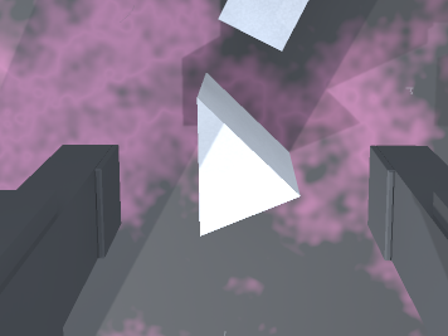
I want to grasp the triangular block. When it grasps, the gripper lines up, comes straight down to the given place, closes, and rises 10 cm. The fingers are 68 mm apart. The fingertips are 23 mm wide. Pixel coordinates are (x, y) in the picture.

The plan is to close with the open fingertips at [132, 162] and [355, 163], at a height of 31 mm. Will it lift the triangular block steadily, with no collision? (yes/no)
yes
